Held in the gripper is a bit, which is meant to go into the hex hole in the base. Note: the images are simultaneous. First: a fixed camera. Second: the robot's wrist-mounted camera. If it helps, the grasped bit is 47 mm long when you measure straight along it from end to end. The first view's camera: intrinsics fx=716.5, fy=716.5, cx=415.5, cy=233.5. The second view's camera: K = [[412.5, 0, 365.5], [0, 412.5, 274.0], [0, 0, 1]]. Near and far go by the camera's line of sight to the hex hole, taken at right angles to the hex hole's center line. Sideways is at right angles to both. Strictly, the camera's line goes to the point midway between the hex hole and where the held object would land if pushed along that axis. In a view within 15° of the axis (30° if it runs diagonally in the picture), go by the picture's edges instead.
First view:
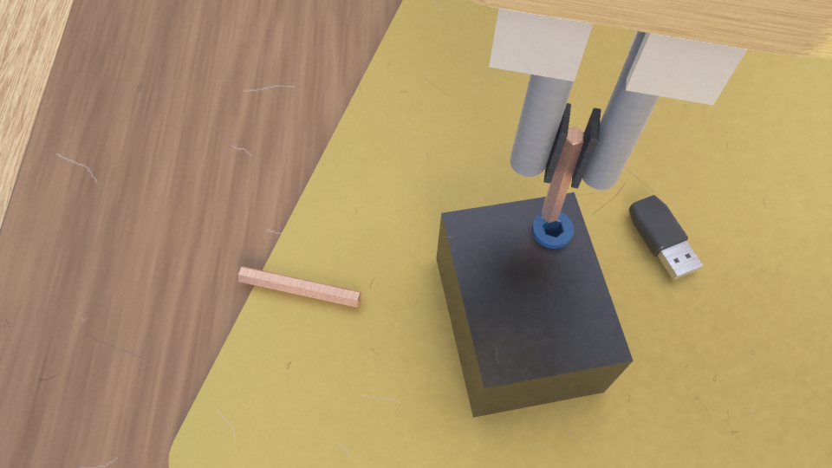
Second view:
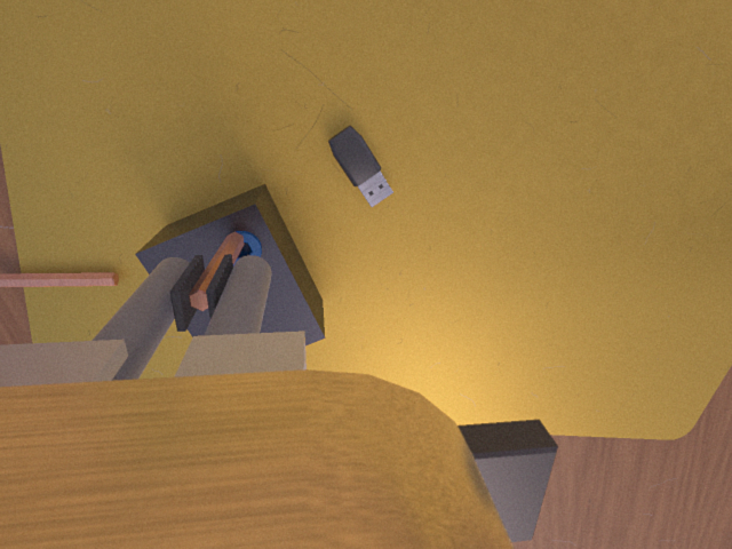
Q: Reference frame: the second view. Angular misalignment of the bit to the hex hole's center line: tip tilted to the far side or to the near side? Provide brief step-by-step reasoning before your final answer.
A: Tip at (235, 239)
30 mm back along its center line: (216, 273)
If it were straight, that would be at (219, 272)
The difference has a component of 2.9 px to the far side
At about 2.98 px/mm, that's 2.9 / 2.98 = 1.0 mm
Its tail end leans asin(1.0 / 30) = 2° that way, so its tip points to the near side
=> Near side

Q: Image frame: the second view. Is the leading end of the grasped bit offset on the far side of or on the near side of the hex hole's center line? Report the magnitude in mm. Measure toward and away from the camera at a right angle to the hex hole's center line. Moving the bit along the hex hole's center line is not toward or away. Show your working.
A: The second view: tip at (235, 239), hex hole at (242, 250)
The first view: tip at (549, 215), hex hole at (553, 227)
Let g be the gap along the axis, d the offset away from the second view's camera, and s the offset to the right in the second view
s ≈ -3.7 mm
In the second view it looks -2.9 mm out along the axis: 0.38 g + 0.92 d + 0.03 s = -2.9
In the first view it looks 3.5 mm out along the axis: 0.52 g - 0.82 d - 0.23 s = 3.5
Solving: g = 0.2 mm, d = -3.1 mm
=> Near side, 3.1 mm

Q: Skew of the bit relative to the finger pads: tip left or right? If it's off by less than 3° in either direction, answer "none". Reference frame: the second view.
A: none

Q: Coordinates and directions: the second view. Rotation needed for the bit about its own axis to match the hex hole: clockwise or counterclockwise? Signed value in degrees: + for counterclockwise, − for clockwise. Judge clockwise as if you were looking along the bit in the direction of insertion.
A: 22

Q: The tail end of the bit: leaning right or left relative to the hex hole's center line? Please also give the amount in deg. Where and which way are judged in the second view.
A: Left, 1°
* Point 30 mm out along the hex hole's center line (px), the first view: (572, 180)
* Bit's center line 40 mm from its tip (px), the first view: (569, 149)
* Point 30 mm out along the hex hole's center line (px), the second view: (227, 284)
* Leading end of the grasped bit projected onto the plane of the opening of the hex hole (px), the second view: (235, 239)
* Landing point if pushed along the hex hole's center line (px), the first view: (549, 215)

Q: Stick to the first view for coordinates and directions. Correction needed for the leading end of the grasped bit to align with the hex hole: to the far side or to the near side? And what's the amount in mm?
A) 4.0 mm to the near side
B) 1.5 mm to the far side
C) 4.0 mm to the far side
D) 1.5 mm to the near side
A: A

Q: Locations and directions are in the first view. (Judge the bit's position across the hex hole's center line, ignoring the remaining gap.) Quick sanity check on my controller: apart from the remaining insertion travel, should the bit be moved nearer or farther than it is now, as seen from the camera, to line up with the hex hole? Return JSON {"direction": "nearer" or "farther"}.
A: {"direction": "nearer"}
